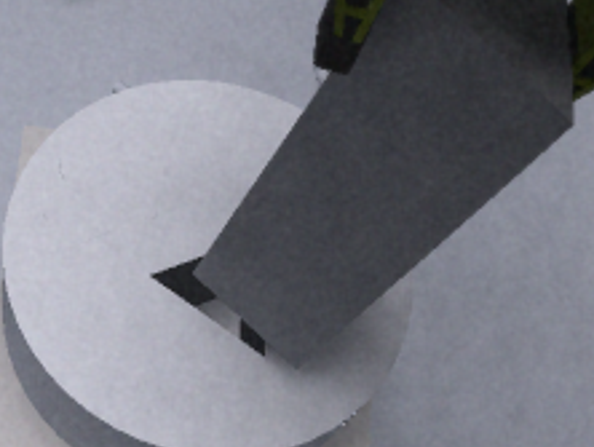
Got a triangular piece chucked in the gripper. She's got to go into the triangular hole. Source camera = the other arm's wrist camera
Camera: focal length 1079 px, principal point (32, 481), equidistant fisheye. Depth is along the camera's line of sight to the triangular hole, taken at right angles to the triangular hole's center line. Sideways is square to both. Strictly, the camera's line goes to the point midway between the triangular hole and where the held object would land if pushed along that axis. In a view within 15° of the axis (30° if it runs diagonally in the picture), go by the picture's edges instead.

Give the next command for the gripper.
Tilt the triangular piece's rear end 6° left, pivoting on its lower end. Twist it 5° counterclockwise, as seen from its rear end. Move the triangular piece 12 mm left and 1 mm away from the camera. Then guide it straight in.
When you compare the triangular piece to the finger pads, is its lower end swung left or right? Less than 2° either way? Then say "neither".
left
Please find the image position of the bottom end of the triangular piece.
(268, 295)
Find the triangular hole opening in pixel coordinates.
(228, 286)
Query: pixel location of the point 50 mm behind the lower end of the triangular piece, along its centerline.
(330, 225)
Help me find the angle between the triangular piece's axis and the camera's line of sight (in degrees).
30°
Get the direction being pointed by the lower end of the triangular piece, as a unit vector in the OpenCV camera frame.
[-0.13, 0.21, 0.97]
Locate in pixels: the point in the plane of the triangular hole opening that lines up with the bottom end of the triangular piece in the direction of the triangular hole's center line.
(260, 308)
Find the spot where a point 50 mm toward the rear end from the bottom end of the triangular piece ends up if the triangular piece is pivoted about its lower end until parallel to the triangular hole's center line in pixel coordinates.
(310, 219)
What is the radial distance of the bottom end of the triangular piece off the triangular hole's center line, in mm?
12 mm
